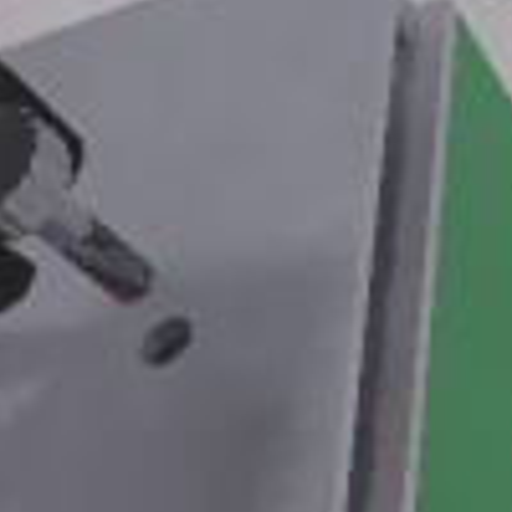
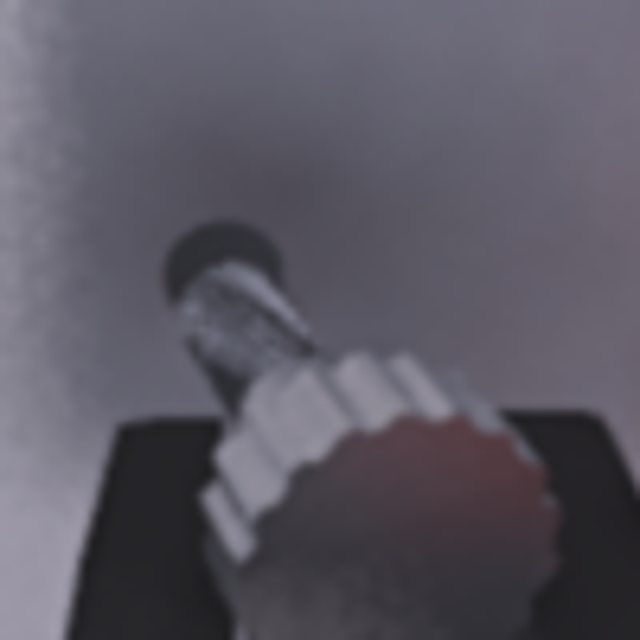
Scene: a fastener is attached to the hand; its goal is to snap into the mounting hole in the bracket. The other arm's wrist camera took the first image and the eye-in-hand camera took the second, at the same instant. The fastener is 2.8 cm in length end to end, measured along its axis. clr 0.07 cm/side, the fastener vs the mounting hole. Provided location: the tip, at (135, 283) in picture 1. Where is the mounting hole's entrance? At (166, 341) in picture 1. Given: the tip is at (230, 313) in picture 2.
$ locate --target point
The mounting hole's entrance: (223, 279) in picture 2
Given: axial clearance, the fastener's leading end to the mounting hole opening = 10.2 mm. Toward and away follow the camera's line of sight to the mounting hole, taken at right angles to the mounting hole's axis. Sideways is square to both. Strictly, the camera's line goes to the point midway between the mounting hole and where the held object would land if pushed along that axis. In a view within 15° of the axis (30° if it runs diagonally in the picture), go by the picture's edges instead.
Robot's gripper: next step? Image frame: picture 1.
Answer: Tilt the fastener's tail end 9° right and 8° away from the camera, pivoting on its tip. Shift the fastener 1.6 mm left and 1.4 mm away from the camera. Then guide it straight in.
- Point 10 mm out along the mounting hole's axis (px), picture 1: (122, 287)
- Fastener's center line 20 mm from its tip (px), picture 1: (30, 197)
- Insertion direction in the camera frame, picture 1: [0.42, 0.52, 0.74]
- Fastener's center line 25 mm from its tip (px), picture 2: (380, 534)
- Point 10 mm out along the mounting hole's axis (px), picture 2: (233, 346)
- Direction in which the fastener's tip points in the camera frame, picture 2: [-0.21, -0.40, 0.89]
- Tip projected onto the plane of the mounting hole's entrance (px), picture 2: (220, 247)
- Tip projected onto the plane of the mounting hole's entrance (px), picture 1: (180, 338)
